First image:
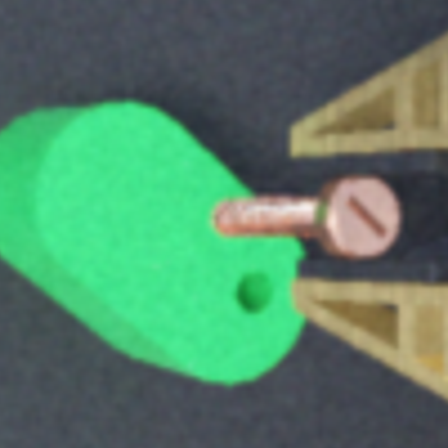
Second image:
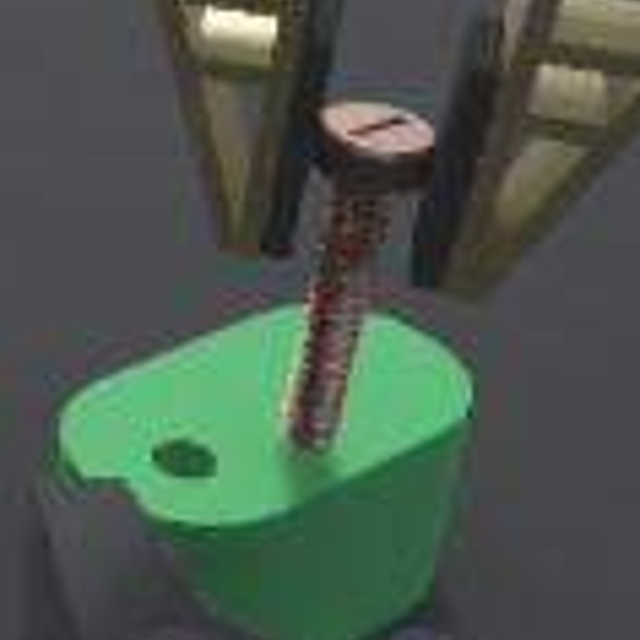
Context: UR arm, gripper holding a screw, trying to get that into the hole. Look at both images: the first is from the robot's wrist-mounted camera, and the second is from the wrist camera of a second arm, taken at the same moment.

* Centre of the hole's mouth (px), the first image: (254, 292)
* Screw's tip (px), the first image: (227, 218)
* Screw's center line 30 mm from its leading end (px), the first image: (361, 216)
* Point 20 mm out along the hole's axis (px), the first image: (339, 307)
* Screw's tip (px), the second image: (307, 435)
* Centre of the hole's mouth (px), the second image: (185, 459)
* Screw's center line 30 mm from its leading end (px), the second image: (375, 139)
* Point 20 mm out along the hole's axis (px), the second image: (209, 266)
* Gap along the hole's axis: 1.4 mm
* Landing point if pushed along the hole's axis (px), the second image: (305, 448)
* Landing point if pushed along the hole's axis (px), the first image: (222, 217)
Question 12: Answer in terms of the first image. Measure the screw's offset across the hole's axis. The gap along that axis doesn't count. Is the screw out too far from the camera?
No
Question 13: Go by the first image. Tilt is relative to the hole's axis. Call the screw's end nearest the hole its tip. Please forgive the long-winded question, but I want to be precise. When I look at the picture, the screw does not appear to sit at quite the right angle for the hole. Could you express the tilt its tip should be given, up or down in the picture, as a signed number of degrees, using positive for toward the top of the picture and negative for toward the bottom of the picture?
+3°
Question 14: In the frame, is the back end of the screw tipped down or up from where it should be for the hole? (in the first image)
up
